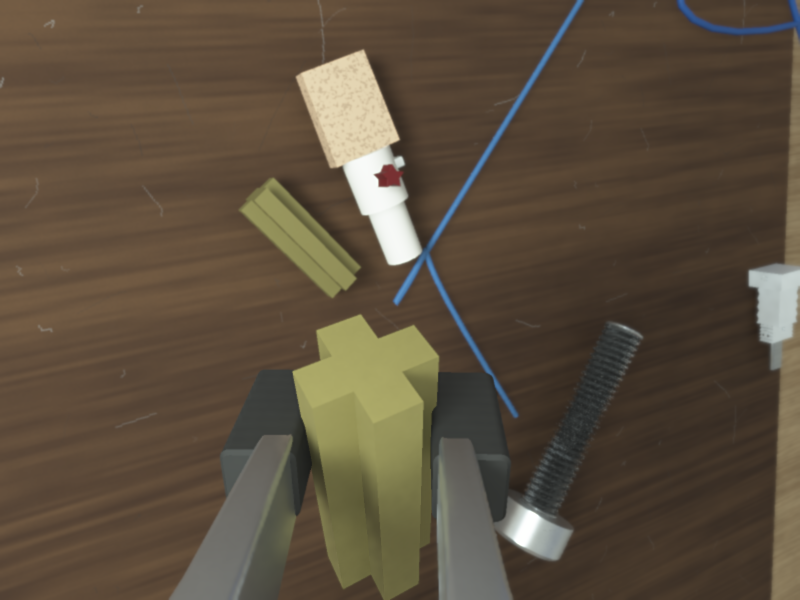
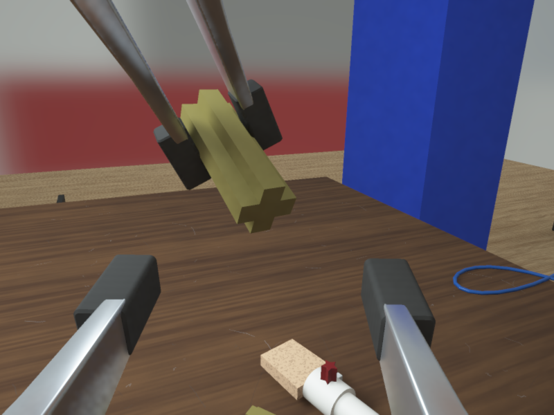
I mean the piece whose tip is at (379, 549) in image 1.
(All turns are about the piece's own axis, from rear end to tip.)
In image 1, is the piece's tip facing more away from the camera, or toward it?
away
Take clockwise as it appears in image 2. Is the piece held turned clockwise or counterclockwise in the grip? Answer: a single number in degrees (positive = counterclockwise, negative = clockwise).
-30
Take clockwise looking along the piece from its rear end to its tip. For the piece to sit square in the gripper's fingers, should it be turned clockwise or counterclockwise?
clockwise
